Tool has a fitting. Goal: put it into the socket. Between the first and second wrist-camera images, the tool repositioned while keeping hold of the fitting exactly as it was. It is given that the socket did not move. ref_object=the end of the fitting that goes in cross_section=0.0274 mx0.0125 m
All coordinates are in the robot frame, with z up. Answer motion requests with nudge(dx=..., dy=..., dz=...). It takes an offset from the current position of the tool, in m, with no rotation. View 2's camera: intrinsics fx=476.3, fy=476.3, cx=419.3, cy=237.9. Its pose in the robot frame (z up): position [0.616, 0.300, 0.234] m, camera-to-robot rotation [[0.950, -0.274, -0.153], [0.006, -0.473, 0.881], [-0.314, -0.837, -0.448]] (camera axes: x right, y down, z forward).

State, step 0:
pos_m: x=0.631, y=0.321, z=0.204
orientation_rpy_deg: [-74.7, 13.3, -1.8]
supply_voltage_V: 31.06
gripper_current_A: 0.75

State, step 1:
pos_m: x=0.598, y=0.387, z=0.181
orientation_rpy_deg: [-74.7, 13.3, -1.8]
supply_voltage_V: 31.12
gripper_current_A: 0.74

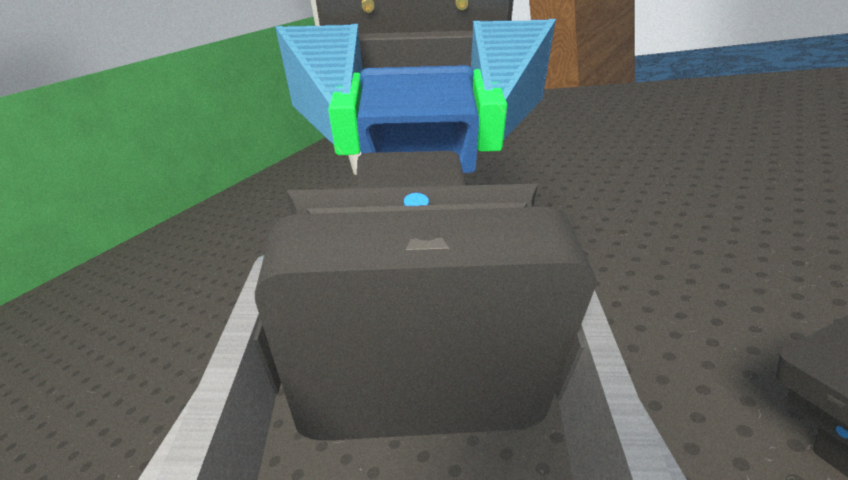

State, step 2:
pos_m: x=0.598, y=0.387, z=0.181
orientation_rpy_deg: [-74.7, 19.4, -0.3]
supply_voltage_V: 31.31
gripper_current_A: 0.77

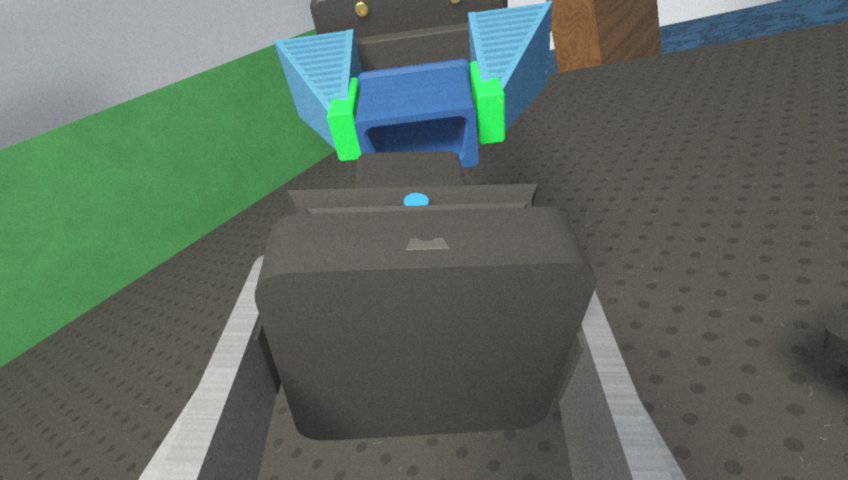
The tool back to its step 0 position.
nudge(dx=0.033, dy=-0.066, dz=0.023)
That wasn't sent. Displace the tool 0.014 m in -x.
nudge(dx=-0.014, dy=0.000, dz=0.000)
